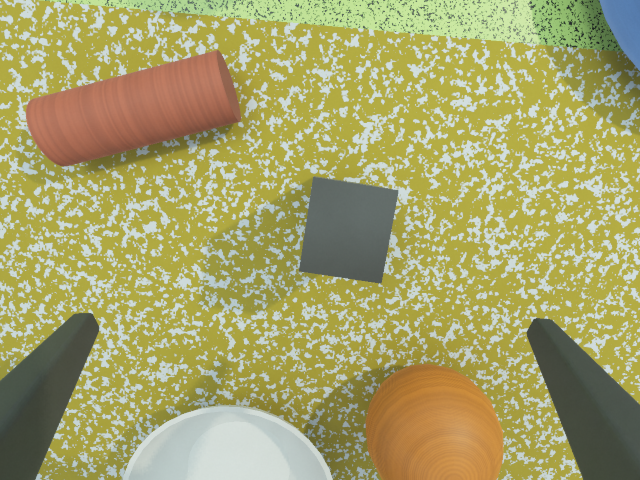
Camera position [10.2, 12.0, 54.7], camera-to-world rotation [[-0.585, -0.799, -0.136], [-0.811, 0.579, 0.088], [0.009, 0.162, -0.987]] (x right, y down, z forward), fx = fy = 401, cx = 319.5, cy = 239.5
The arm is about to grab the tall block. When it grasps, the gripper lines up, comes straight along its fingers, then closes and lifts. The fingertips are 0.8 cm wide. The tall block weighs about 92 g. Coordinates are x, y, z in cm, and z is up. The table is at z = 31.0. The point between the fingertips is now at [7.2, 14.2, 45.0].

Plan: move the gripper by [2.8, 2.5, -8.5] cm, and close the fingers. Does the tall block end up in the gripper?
No.
